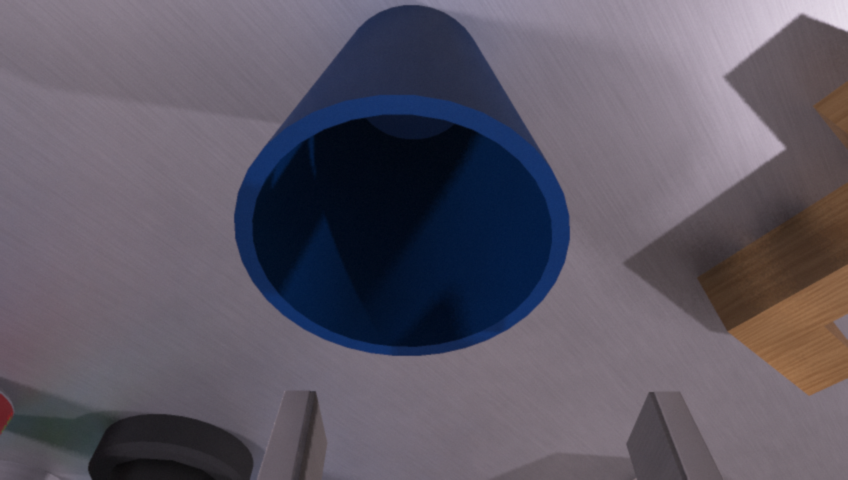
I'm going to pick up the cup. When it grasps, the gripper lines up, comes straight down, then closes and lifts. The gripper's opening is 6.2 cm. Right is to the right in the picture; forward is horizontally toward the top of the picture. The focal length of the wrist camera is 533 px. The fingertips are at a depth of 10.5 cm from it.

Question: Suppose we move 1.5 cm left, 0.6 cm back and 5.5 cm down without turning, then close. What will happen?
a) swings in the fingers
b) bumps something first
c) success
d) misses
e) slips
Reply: e

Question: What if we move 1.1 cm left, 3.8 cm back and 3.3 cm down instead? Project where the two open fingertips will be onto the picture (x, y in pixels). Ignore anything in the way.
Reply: (318, 390) and (531, 391)

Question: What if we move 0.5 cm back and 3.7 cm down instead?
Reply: (346, 300) and (588, 301)
